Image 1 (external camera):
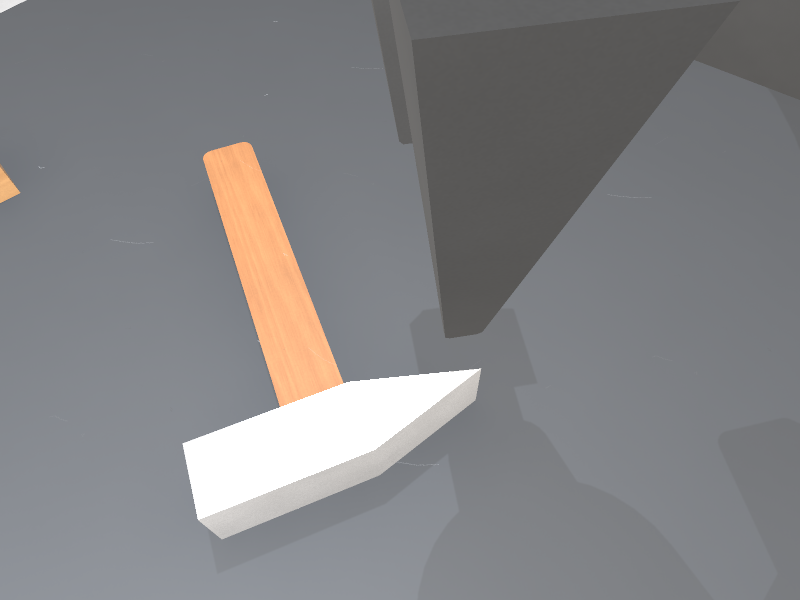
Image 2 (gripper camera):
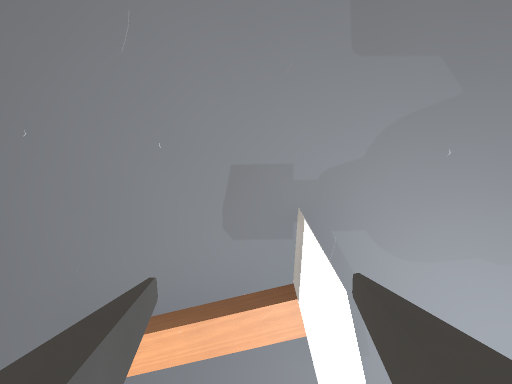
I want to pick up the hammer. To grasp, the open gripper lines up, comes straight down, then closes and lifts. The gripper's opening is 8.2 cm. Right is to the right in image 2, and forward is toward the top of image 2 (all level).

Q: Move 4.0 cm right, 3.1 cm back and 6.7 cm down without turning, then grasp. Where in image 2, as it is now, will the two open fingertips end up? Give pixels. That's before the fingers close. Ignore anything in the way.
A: [252, 284] and [385, 281]

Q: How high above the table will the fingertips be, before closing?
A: 1.4 cm

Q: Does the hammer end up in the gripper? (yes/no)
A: yes

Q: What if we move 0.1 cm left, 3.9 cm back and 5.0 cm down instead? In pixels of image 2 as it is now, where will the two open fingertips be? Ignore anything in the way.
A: [180, 311] and [323, 308]

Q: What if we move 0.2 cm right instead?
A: [161, 287] and [356, 283]

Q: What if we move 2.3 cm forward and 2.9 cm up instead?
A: [130, 262] and [380, 257]
